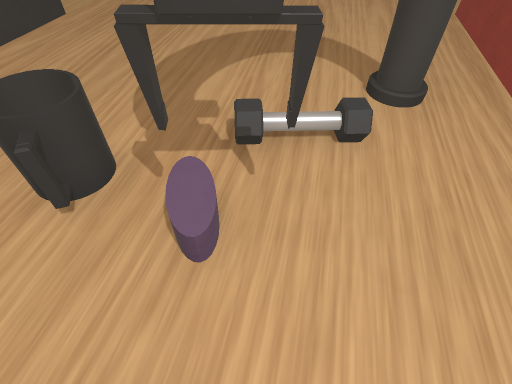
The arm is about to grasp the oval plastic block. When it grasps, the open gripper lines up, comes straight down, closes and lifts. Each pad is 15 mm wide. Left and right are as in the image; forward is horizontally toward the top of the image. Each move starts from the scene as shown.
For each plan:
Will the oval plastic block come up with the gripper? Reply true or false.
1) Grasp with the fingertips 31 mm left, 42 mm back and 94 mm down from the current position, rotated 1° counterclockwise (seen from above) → true
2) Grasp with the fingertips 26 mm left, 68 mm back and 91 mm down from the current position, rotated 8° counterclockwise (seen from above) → false
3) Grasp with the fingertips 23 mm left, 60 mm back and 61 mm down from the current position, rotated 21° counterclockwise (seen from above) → false
